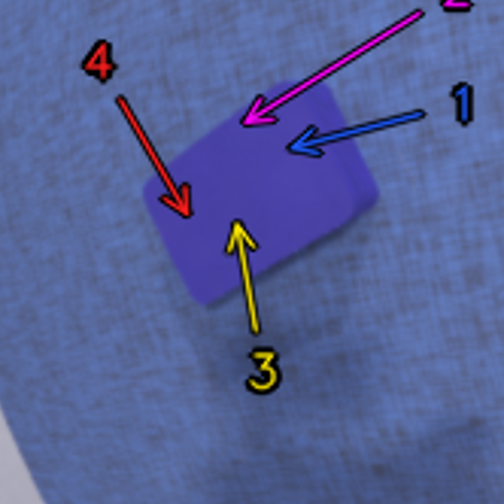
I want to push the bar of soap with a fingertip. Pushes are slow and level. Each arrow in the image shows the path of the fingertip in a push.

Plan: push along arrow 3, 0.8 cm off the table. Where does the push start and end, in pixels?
From (255, 330) to (237, 225)

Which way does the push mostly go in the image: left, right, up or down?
up

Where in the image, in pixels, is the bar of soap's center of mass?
(254, 193)

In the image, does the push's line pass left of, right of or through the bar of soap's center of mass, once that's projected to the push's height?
Left of it

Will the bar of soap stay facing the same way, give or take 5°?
No
